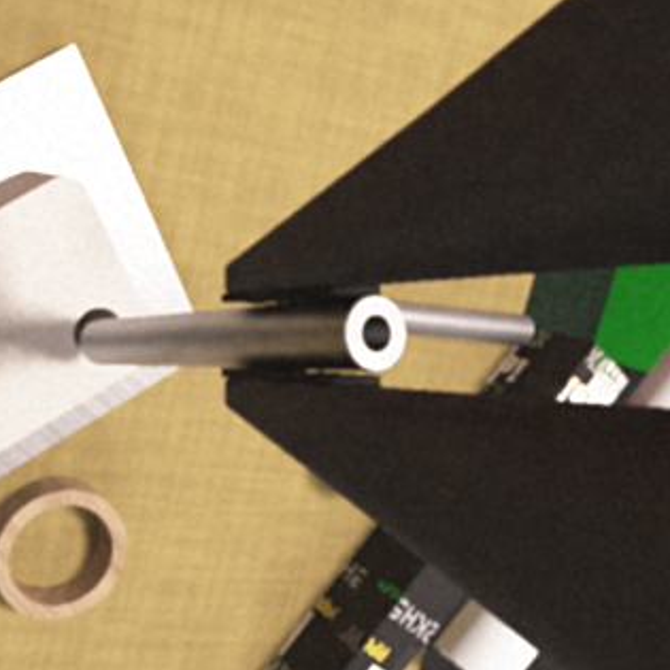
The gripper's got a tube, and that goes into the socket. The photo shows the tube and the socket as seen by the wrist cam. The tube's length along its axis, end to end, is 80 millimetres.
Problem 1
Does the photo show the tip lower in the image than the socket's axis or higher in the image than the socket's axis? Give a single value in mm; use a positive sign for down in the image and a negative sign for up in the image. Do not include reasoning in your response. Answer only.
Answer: -0.2

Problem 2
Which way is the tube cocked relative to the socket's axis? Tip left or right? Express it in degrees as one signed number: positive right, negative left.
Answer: -5.3

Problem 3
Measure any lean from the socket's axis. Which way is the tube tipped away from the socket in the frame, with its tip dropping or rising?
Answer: dropping

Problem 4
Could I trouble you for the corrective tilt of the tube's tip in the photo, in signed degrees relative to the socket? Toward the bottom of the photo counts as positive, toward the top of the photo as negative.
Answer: -14.0°

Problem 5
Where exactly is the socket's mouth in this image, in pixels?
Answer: (98, 332)

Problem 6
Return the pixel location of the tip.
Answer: (101, 342)

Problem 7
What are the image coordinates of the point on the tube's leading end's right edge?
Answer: (121, 340)

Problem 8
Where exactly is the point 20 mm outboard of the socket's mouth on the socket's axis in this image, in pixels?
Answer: (133, 355)

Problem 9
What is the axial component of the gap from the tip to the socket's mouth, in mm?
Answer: 9.2

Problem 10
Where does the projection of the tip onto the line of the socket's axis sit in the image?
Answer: (113, 342)

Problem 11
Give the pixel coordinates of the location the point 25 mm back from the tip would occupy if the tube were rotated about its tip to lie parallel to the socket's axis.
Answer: (149, 375)

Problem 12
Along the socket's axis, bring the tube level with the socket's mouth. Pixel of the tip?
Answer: (86, 332)
